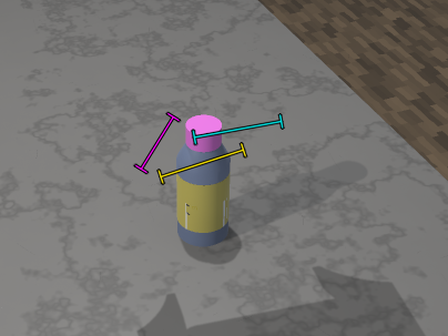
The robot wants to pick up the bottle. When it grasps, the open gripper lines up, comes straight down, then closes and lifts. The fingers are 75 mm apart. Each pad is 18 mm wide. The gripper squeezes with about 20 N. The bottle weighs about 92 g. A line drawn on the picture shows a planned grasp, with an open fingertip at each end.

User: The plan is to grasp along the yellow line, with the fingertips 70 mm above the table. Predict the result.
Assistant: It's held firmly, and lifts cleanly.
